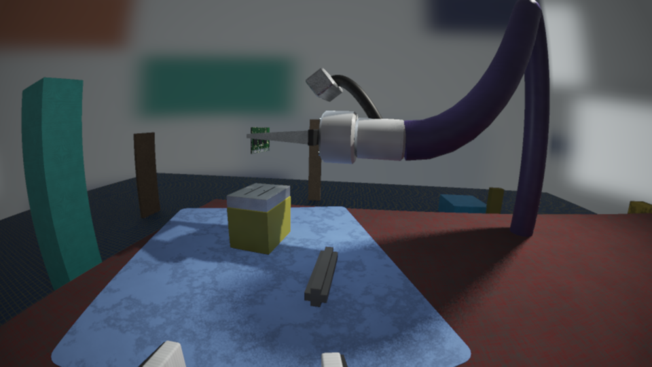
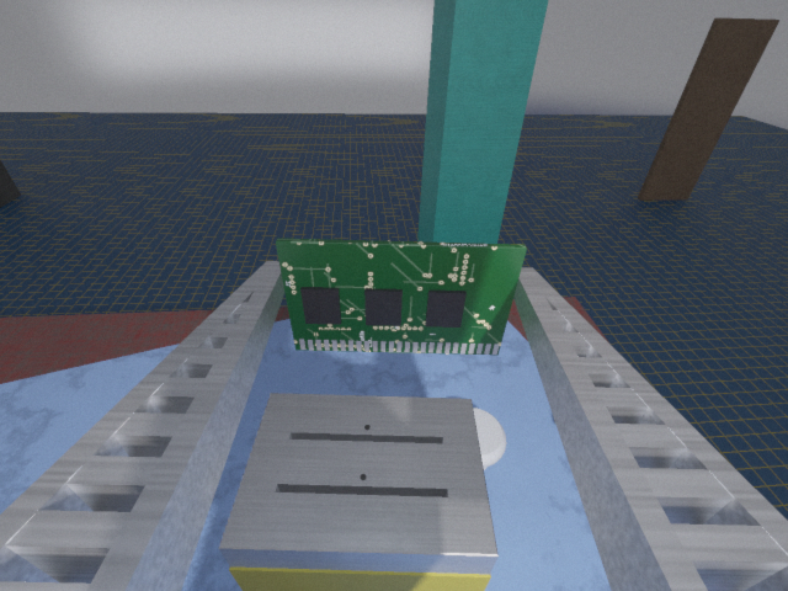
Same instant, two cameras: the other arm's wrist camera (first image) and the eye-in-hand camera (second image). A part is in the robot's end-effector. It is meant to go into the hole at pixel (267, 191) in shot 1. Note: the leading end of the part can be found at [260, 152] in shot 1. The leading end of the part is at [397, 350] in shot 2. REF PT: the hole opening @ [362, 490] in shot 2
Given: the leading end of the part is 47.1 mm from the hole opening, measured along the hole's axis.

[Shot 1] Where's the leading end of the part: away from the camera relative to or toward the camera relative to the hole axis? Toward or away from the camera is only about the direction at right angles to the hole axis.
Away

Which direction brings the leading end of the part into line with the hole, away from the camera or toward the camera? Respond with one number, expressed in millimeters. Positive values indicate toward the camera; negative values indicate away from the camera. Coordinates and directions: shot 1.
13.7

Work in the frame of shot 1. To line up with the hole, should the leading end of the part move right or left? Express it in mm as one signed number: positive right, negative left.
7.5
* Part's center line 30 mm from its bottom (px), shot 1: [260, 128]
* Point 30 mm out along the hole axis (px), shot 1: [266, 167]
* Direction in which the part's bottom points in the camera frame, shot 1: [-0.03, 0.98, 0.20]
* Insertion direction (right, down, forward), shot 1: [-0.03, 0.98, 0.20]
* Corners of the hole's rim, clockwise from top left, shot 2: [277, 483], [447, 488], [448, 497], [275, 492]
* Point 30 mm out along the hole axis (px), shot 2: [359, 433]
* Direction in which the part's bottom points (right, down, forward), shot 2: [-0.02, 0.79, 0.62]
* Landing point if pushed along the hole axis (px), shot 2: [393, 452]
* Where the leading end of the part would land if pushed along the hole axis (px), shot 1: [261, 188]

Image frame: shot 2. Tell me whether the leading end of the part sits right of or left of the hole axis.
Right

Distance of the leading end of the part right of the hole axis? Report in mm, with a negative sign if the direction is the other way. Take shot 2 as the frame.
9.8
